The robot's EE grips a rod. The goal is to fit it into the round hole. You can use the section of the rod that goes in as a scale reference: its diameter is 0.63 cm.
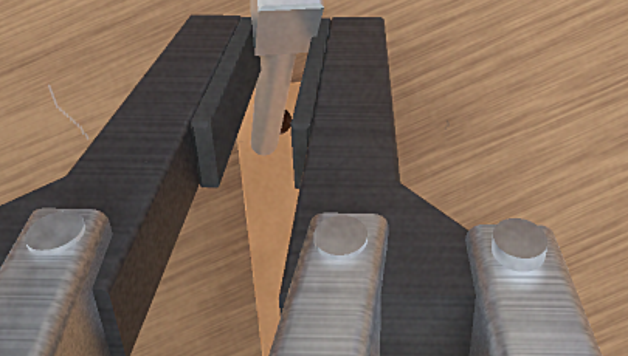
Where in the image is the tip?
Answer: (264, 142)

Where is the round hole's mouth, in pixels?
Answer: (278, 120)

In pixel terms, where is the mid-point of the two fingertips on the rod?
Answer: (288, 43)

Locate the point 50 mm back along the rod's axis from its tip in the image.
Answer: (278, 46)

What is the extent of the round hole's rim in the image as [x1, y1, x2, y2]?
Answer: [264, 107, 291, 134]

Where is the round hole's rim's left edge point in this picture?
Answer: (264, 120)

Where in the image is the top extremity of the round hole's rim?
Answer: (278, 107)

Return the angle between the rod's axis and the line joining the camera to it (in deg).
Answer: 18°

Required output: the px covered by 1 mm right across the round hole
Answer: 3.9

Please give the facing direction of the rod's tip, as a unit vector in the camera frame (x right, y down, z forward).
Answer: [-0.21, 0.48, 0.86]

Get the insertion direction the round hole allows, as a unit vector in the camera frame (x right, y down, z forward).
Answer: [0.01, 0.09, 1.00]

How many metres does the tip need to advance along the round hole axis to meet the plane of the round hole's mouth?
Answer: Hard to tell when looking along the axis: probably 0.002 to 0.019 m. A side view would settle it.

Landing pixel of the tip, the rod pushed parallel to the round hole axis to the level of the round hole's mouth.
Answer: (274, 137)

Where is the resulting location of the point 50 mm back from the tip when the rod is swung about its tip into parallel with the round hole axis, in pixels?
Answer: (201, 174)

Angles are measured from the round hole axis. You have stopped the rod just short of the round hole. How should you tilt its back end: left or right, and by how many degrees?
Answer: Left, 12°

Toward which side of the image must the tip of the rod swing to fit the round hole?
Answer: Right

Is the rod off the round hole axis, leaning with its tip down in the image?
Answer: yes

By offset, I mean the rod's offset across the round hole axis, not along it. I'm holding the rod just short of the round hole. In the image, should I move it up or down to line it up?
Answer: up

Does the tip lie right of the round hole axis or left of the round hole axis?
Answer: left

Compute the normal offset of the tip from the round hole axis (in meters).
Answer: 0.004 m
